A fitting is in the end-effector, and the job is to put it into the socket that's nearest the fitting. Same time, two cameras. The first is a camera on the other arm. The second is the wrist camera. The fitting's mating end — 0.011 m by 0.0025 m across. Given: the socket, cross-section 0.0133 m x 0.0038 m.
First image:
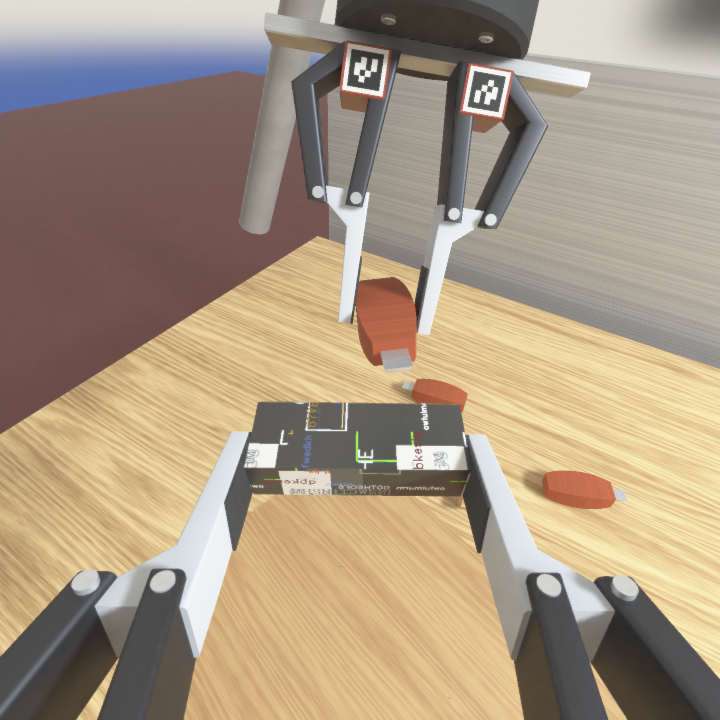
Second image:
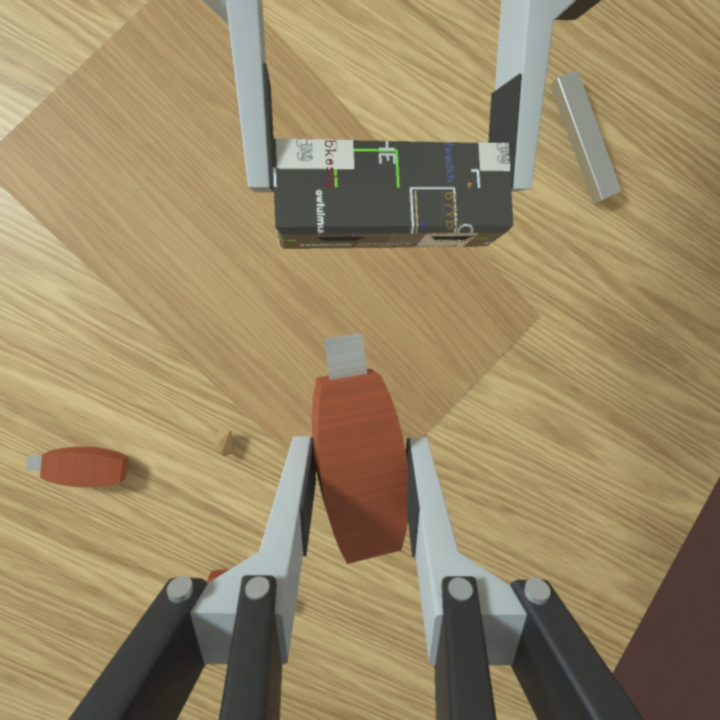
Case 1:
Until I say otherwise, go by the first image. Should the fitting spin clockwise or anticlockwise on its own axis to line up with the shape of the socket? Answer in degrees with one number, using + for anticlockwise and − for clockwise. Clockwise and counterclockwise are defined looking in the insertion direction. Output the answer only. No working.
5
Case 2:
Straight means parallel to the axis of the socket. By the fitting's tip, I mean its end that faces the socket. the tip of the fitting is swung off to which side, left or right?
right
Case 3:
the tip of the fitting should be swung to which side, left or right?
left
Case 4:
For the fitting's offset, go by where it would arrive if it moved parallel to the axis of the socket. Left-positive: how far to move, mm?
-1.1 mm
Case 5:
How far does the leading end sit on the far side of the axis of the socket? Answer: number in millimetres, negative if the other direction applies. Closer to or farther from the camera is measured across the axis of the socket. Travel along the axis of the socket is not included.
8.7
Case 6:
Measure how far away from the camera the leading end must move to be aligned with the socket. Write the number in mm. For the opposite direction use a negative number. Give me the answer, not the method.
-8.7
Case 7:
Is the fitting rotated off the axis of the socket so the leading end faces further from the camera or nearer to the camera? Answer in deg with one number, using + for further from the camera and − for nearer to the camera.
-10
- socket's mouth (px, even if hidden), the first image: [404, 411]
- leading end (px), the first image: [398, 370]
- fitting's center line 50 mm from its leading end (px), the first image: [381, 304]
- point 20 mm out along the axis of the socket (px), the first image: [401, 365]
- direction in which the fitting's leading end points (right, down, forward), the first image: [0.10, 0.59, -0.80]
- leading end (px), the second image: [342, 336]
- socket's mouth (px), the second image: [340, 238]
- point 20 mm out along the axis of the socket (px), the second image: [344, 313]
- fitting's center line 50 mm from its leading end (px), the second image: [363, 500]
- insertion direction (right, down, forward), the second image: [-0.05, -1.00, 0.04]
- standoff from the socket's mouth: 25.3 mm
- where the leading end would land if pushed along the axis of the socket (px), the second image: [338, 248]
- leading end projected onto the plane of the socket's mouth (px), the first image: [402, 426]
